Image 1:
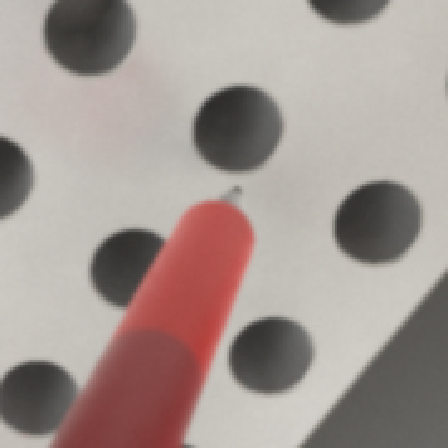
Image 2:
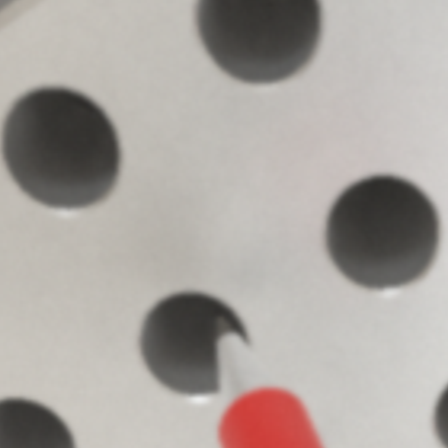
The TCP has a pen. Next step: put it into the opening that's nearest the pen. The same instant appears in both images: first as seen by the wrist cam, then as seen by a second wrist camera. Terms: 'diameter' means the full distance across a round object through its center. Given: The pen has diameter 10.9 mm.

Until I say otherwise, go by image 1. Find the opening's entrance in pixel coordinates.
x=238, y=130
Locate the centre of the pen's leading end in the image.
x=237, y=189
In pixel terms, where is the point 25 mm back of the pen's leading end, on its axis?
x=213, y=241
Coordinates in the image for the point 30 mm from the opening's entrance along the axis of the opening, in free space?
x=280, y=188
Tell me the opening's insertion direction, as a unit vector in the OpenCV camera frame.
[0.00, -0.33, 0.94]
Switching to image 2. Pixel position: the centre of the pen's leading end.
x=219, y=320
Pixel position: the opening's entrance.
x=193, y=347
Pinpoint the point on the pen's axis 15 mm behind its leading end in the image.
x=246, y=387
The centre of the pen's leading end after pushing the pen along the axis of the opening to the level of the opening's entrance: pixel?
x=223, y=299
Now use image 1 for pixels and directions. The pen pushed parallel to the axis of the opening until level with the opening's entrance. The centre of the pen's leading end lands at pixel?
x=229, y=176
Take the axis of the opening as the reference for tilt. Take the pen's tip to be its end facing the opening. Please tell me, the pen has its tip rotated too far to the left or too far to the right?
Too far to the right.
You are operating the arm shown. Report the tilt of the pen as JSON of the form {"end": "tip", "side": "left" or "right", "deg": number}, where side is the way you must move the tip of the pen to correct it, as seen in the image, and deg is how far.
{"end": "tip", "side": "left", "deg": 18}
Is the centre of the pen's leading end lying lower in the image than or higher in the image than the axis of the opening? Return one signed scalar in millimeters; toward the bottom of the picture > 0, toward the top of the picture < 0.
7.5
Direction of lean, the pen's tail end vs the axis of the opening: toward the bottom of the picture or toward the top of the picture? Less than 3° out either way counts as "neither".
neither
